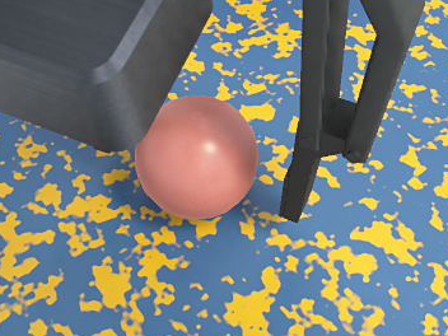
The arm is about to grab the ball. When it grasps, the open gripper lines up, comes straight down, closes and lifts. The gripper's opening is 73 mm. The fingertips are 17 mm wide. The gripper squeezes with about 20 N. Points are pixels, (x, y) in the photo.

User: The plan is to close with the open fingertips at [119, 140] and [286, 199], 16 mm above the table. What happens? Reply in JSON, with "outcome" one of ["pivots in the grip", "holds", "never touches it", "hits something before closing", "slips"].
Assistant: {"outcome": "holds"}
